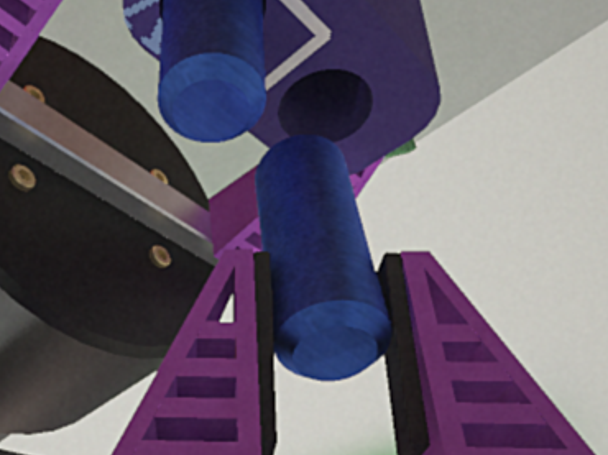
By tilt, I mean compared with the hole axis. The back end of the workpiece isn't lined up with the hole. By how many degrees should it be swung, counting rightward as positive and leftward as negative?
-4°
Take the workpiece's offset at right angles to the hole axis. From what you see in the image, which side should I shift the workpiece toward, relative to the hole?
The right
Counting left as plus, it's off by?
4.8 mm
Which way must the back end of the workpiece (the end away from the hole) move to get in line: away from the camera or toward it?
Away from the camera
